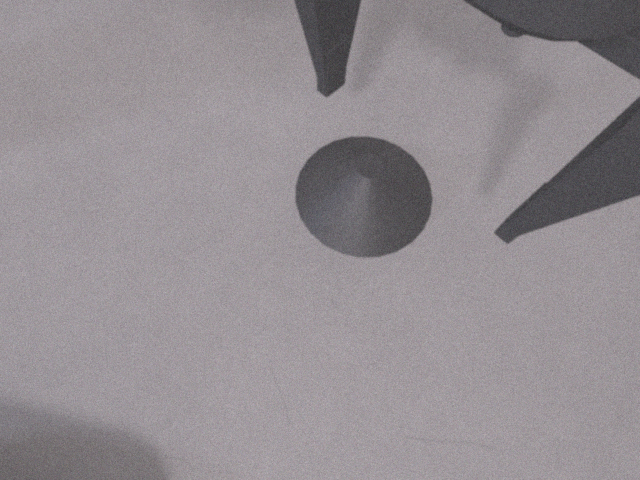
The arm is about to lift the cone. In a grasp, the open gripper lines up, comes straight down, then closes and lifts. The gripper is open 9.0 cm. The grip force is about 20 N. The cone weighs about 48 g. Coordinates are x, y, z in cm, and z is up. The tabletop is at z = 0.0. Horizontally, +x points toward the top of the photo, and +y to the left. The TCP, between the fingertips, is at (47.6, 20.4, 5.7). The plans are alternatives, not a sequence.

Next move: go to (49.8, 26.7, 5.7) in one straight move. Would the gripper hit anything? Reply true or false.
false

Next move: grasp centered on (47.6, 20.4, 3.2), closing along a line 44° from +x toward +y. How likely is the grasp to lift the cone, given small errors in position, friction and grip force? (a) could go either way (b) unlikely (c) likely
b

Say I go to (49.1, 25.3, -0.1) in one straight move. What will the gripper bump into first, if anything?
The cone

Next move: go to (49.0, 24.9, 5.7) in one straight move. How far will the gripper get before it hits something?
All the way
